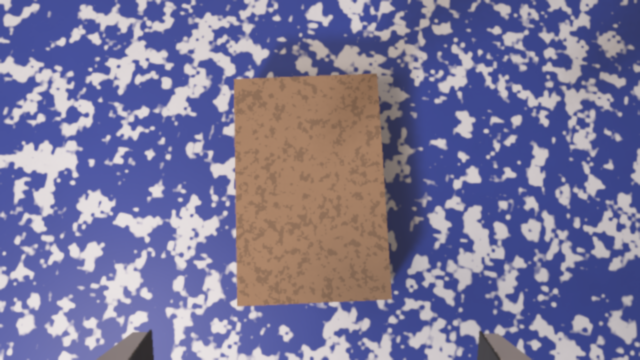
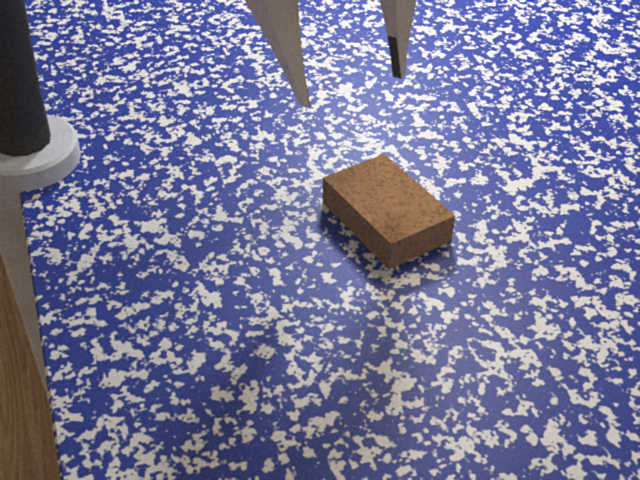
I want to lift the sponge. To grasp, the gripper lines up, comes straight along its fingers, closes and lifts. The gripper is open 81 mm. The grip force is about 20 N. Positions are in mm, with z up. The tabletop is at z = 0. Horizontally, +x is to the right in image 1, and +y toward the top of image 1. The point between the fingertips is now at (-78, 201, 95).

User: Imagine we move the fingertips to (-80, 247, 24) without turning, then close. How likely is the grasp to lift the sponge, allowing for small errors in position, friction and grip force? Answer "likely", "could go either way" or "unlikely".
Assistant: likely

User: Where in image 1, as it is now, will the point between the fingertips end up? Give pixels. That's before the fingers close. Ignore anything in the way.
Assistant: (309, 201)
